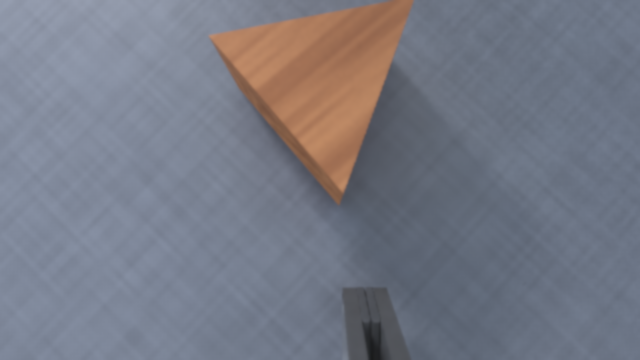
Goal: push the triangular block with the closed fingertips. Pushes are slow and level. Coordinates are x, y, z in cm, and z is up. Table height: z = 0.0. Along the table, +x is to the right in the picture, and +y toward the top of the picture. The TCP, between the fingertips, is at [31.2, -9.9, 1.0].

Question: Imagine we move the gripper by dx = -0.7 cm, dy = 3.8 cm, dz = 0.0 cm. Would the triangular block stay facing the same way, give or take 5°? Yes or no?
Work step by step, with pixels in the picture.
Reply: The push goes from [363, 317] to [337, 177].
In the picture, it goes mostly up.
The center of mass is at [322, 98]. Projected to the push's height, it's at [323, 109].
The push's line passes through the center of mass.
Pushing up, through the center of mass, slides it with almost no turn.
Answer: Yes

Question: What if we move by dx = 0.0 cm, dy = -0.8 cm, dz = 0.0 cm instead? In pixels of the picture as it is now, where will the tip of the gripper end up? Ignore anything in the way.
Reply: [364, 348]

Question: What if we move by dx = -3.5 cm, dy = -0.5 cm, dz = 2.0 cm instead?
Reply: [220, 350]
